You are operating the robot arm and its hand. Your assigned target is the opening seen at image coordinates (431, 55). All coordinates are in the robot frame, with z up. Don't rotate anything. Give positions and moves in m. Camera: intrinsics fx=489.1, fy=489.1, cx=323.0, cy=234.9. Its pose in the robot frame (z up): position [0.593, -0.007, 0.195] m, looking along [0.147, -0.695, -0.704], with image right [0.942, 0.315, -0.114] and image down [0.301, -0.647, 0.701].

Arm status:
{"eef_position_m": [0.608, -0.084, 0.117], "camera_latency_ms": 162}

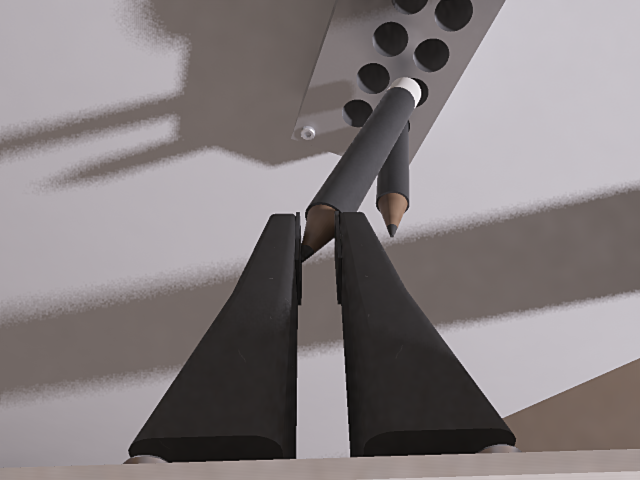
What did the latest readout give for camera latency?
162 ms
